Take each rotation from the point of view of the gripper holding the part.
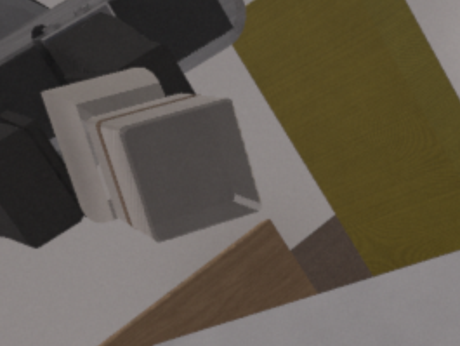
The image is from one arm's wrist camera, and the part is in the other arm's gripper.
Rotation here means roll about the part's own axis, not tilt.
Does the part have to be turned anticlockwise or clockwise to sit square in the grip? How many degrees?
15° clockwise
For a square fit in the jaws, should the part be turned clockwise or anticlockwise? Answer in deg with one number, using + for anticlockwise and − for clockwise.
-15
